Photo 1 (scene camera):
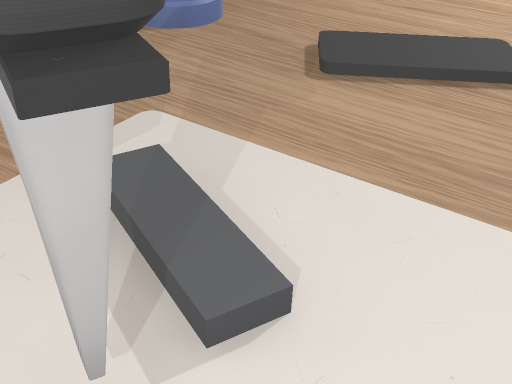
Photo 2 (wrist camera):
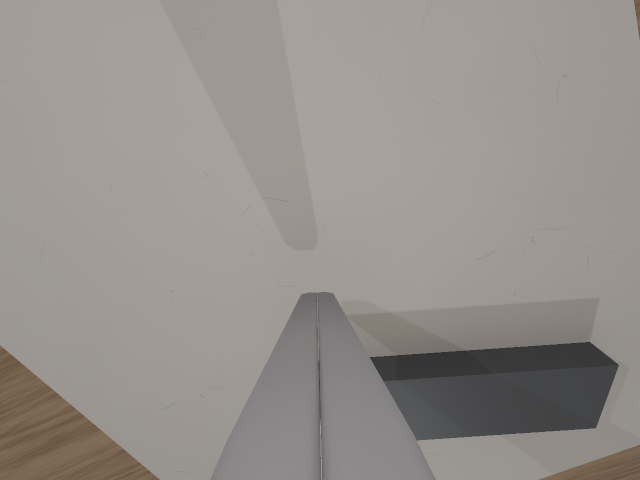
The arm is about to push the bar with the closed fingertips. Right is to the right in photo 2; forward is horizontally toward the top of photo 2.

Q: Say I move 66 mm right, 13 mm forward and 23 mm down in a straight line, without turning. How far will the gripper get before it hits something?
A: About 31 mm
